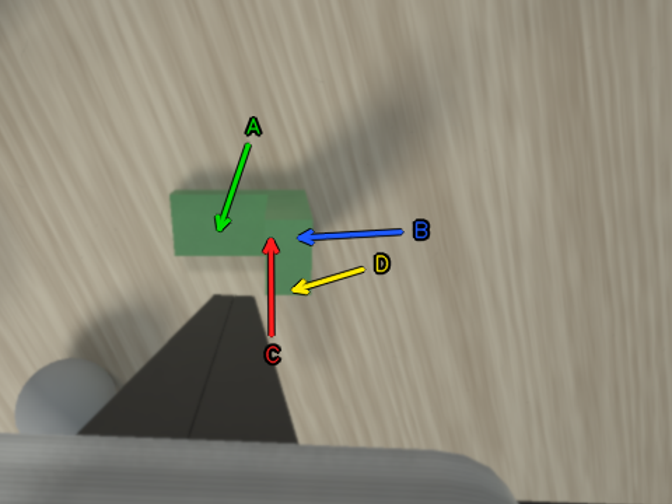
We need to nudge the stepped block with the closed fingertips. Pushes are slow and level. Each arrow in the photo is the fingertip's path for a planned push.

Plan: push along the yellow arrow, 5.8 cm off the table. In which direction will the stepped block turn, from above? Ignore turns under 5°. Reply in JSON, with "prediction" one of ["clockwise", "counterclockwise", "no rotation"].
{"prediction": "clockwise"}
